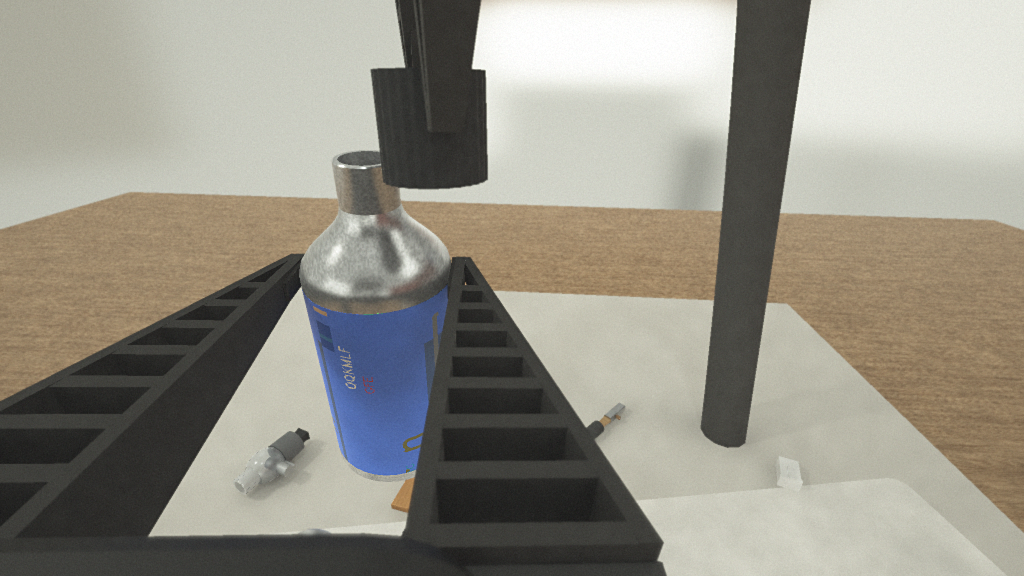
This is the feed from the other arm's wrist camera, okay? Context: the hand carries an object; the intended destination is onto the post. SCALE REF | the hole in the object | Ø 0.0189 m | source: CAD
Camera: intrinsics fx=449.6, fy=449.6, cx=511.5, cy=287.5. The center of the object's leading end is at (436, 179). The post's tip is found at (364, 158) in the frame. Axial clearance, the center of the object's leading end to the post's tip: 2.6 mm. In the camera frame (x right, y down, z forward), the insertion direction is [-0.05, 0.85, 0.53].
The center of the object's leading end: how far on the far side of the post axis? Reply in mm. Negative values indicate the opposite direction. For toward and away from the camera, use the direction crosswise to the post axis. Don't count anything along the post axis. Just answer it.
-28
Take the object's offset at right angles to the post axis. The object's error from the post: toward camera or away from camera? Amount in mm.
Toward camera, 28 mm.
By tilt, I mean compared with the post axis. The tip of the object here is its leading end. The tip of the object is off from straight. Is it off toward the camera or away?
toward
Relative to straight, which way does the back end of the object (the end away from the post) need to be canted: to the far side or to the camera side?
Camera side
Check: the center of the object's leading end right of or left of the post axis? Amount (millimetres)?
right, 17 mm
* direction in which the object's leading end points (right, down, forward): [0.00, 0.91, 0.41]
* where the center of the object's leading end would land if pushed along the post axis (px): (436, 189)
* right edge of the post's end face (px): (396, 157)
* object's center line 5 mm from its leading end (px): (435, 157)
